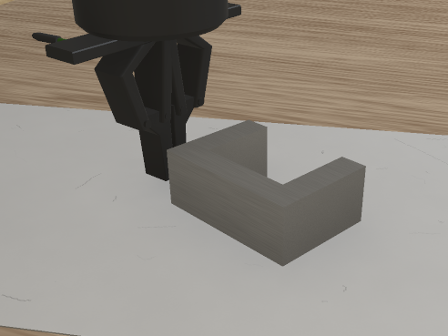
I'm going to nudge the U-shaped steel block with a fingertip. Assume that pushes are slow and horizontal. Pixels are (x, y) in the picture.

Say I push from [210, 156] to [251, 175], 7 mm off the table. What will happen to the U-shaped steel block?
It slides, and turns clockwise by about 5° (seen from above).
